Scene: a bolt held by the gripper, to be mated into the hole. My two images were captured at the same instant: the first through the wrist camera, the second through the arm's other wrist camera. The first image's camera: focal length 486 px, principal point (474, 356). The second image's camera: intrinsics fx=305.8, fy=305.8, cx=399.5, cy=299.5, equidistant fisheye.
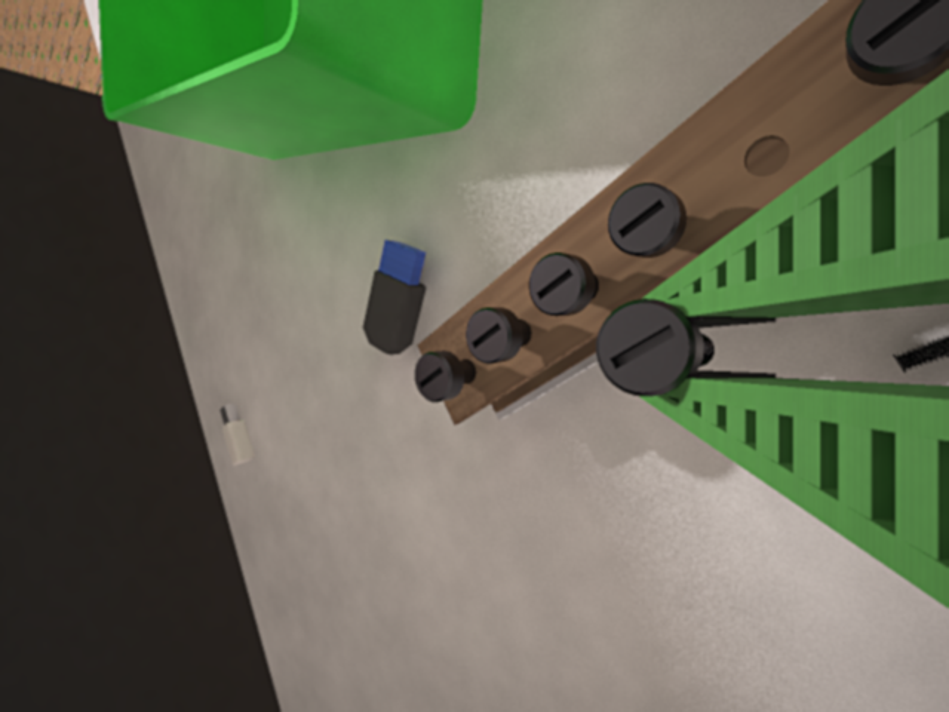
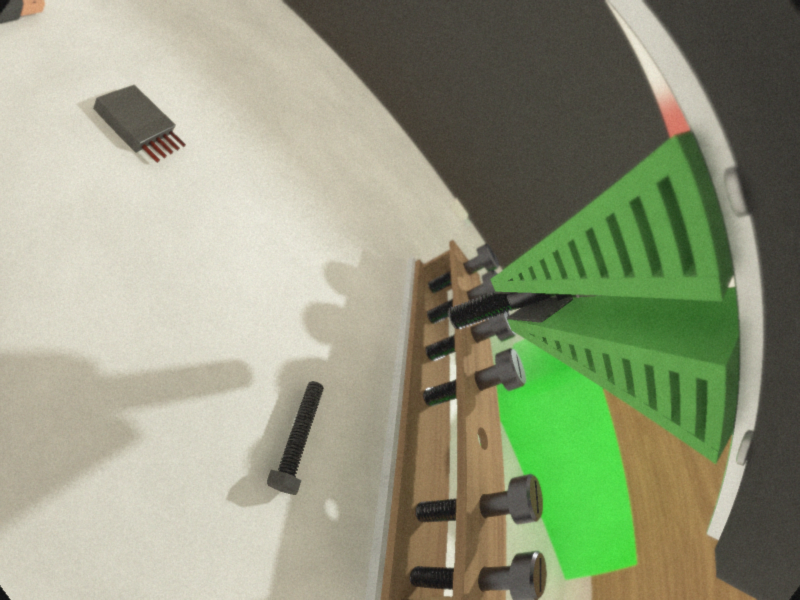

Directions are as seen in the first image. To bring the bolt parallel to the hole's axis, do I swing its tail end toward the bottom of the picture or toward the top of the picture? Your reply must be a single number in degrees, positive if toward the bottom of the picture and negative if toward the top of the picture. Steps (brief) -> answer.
Tip at (696, 350)
30 mm back along its center line: (660, 348)
If it were straight, that would be at (652, 363)
The difference has a component of 14.9 px toward the top of the picture
At about 5.8 px/mm, that's 14.9 / 5.8 = 2.6 mm
Its tail end leans asin(2.6 / 30) = 5° that way, so its tip points toward the bottom of the picture
=> 5
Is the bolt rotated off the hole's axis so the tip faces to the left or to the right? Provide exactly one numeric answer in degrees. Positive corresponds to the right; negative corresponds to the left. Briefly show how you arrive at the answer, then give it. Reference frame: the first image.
Tip at (696, 350)
30 mm back along its center line: (660, 348)
If it were straight, that would be at (652, 363)
The difference has a component of 6.9 px to the right
At about 5.95 px/mm, that's 6.9 / 5.95 = 1.2 mm
Its tail end leans asin(1.2 / 30) = 2° that way, so its tip points to the left
=> -2
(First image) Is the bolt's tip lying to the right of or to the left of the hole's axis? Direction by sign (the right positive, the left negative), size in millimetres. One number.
-10.5
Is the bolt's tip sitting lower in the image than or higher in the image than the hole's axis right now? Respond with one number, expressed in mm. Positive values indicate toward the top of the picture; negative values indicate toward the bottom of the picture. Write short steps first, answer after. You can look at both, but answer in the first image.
Tip at (696, 350), hole at (766, 156)
Gap along the axis ≈ 6.0 mm
Pushed straight in, it lands at (702, 348)
Its miss has a component of 189.1 px toward the bottom of the picture
Scale that way ≈ 4.63 px/mm
Offset = 189.1 / 4.63 = 40.8 mm
=> -40.8
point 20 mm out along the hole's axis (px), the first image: (750, 128)
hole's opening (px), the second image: (483, 438)
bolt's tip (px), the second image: (453, 318)
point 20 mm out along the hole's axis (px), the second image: (538, 422)
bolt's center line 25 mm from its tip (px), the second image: (524, 293)
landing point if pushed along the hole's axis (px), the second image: (438, 325)
